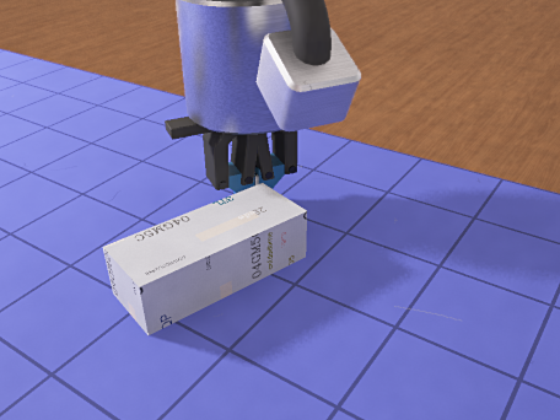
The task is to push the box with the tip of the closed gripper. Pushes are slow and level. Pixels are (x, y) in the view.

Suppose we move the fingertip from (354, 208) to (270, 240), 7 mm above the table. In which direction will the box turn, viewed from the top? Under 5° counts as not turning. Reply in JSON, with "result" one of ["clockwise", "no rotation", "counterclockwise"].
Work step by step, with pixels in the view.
In the view, it goes mostly left.
The center of mass is at (210, 252). Projected to the push's height, it's at (211, 263).
The push's line passes through the center of mass.
Pushing left, through the center of mass, slides it with almost no turn.
Answer: {"result": "no rotation"}
